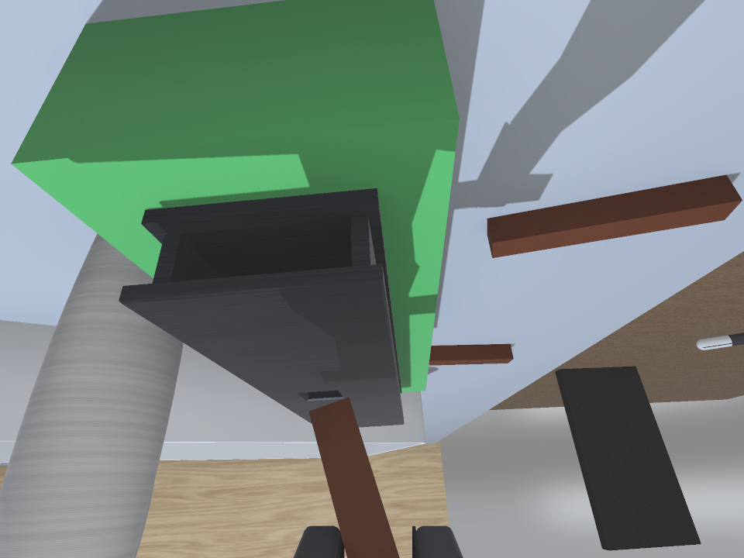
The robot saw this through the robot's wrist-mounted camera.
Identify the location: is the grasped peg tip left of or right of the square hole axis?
Right
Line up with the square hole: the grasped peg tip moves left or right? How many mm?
Left, 2.6 mm
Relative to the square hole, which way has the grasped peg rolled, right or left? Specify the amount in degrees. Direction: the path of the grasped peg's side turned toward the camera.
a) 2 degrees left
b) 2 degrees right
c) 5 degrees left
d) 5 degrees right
d
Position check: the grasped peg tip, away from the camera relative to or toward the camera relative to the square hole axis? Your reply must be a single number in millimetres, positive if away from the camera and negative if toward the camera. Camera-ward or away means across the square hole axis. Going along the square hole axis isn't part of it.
-22.1
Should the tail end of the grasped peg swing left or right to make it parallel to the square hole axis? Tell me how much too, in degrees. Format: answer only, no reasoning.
Left, 17 degrees
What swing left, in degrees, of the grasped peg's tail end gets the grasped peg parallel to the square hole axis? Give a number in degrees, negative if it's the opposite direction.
17
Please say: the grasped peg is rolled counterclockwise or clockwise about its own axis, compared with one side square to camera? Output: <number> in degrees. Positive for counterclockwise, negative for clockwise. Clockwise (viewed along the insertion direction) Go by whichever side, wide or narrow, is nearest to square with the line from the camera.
3
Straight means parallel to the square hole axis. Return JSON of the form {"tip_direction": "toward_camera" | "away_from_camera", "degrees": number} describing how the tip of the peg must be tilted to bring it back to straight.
{"tip_direction": "toward_camera", "degrees": 3}
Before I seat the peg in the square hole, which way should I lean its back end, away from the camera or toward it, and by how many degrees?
Away from the camera, by 3 degrees.
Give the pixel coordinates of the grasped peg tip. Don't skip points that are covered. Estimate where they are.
(331, 408)
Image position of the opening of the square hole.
(322, 395)
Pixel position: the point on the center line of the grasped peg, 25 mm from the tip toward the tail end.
(362, 517)
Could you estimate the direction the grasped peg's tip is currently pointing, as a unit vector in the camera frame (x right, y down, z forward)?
[-0.34, -0.83, 0.45]
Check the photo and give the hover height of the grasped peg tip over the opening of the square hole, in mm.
7.8 mm
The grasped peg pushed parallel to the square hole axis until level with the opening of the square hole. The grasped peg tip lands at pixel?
(331, 377)
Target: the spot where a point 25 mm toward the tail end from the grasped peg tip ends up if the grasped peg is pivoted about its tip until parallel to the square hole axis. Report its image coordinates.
(330, 525)
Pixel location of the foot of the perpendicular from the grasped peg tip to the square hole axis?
(321, 422)
